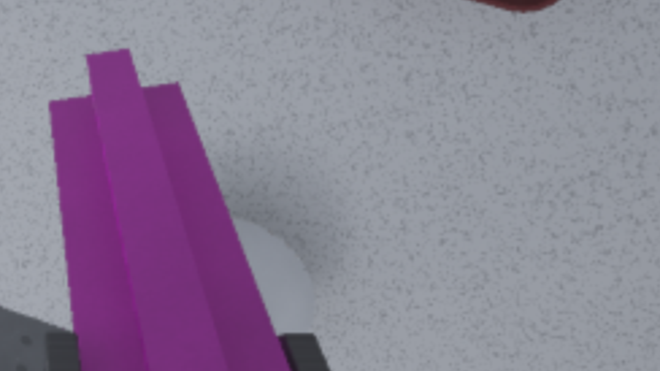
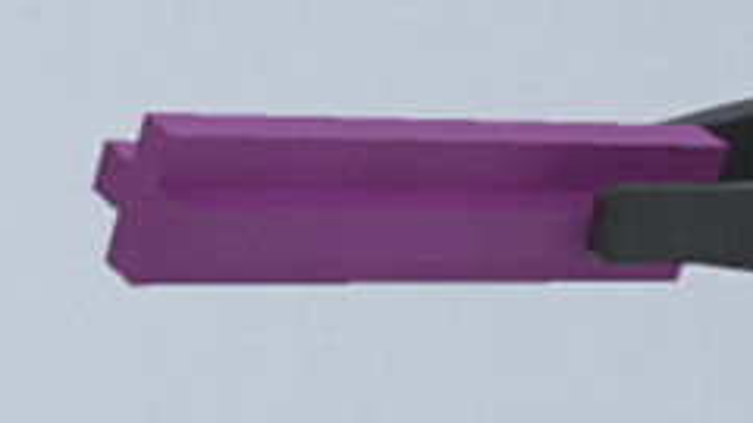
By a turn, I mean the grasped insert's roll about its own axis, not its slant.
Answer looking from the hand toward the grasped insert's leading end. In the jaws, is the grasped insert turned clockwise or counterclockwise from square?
Counterclockwise
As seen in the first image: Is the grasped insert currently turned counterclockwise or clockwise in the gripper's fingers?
Counterclockwise
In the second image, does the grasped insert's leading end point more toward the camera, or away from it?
Toward
